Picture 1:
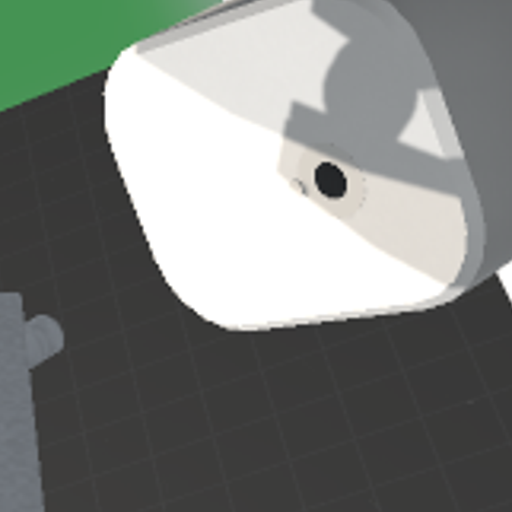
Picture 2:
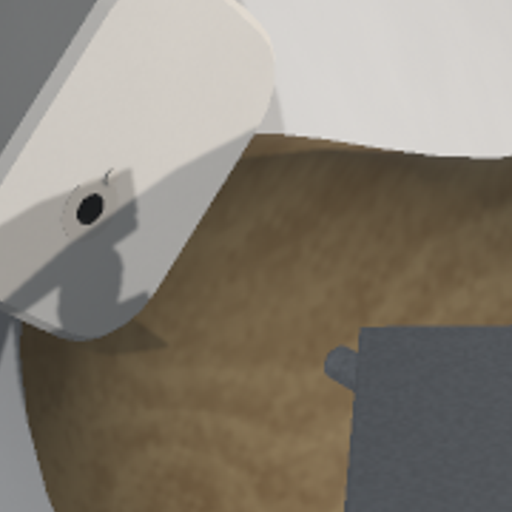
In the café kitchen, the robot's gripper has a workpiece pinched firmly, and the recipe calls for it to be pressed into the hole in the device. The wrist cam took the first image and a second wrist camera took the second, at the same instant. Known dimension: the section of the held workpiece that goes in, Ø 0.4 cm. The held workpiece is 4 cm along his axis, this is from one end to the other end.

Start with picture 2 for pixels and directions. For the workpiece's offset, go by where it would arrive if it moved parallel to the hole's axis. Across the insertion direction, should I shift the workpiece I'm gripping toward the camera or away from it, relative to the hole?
I should shift it toward the camera.

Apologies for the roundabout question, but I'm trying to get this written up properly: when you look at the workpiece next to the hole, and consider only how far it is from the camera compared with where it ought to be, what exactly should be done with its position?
Move it closer to the camera

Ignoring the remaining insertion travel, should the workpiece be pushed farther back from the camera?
No.
